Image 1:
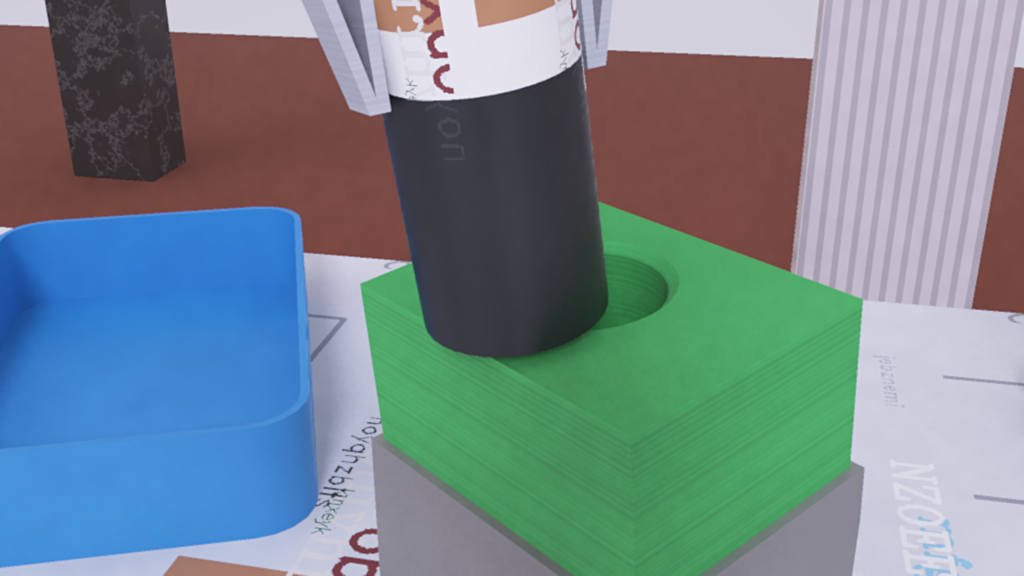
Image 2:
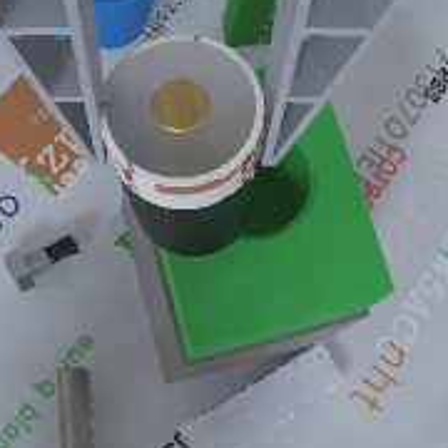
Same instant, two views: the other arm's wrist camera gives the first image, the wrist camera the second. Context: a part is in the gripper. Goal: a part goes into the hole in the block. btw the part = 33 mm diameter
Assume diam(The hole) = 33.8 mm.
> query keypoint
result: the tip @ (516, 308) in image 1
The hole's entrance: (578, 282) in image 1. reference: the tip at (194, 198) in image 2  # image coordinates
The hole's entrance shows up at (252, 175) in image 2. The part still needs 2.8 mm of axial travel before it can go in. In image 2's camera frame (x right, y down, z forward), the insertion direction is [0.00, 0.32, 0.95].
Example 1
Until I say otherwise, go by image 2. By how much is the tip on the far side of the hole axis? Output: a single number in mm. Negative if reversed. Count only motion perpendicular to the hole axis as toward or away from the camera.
-11
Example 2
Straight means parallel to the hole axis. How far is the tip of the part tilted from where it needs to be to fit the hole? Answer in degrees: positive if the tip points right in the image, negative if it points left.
+3.8°
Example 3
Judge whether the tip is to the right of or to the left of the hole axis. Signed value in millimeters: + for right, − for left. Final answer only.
-15
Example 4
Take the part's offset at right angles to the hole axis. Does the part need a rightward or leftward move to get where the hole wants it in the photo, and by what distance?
Rightward, 15 mm
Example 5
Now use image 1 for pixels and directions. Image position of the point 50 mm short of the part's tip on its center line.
(473, 33)
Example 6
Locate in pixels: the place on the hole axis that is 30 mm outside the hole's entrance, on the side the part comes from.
(570, 131)
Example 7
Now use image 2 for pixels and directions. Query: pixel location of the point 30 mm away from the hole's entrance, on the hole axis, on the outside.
(264, 135)
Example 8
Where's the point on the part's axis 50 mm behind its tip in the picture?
(183, 127)
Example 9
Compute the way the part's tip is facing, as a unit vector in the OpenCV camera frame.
[0.07, 0.33, 0.94]
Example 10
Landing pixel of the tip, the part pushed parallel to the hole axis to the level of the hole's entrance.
(193, 201)
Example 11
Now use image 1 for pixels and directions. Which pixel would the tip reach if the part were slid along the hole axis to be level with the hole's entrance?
(517, 322)
